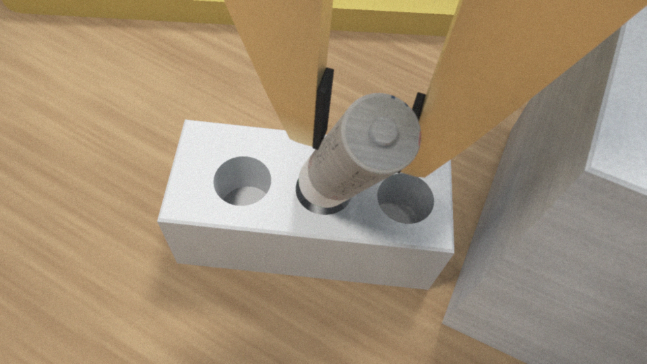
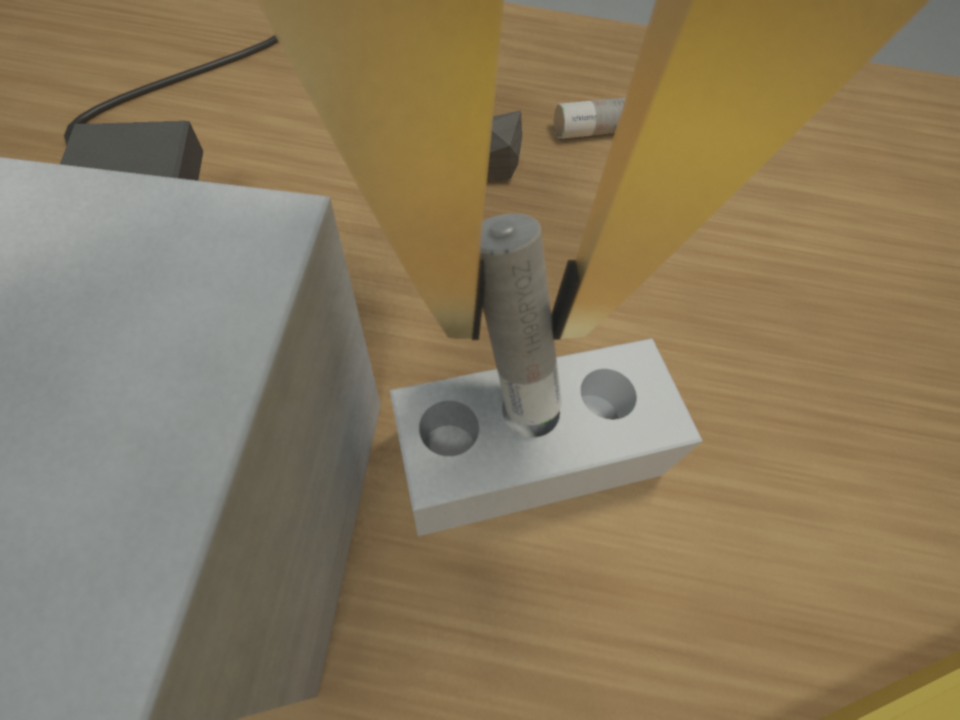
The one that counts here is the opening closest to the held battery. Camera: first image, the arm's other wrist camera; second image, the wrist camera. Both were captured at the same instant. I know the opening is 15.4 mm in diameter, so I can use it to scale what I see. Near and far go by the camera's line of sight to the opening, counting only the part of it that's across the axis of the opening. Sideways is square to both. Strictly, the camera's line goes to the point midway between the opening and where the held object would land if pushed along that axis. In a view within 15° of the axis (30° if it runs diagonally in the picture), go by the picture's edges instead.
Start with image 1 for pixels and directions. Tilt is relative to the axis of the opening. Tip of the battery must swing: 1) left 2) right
2
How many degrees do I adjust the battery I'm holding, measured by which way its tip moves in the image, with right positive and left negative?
10°
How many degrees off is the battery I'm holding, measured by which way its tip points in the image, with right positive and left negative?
-10°
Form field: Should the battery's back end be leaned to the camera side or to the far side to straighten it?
The back end should be leaned 19° to the far side.
